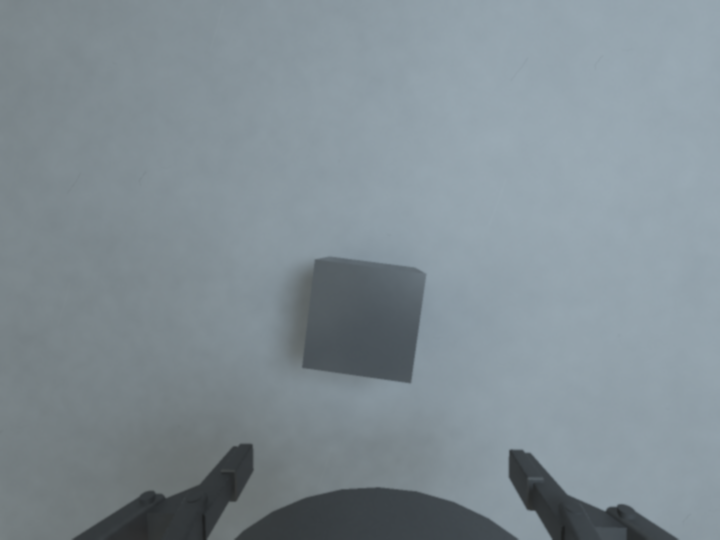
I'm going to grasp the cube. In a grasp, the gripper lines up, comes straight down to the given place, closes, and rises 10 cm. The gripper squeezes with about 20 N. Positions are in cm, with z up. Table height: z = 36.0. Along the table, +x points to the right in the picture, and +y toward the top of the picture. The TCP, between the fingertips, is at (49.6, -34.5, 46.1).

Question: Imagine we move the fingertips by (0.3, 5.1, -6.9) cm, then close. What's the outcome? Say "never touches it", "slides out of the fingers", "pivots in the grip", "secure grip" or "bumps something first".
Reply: secure grip

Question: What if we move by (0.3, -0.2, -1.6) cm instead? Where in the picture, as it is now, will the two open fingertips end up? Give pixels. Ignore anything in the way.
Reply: (273, 441) and (502, 446)

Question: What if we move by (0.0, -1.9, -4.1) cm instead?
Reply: (280, 447) and (478, 451)

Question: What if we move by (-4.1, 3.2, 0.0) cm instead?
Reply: (154, 378) and (405, 381)

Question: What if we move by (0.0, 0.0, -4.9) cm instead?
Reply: (284, 405) and (475, 408)
